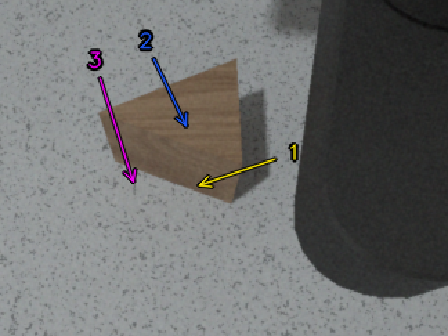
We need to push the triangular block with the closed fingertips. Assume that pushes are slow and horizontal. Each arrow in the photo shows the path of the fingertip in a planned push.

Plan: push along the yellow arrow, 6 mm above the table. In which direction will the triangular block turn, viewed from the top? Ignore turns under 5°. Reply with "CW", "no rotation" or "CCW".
CW
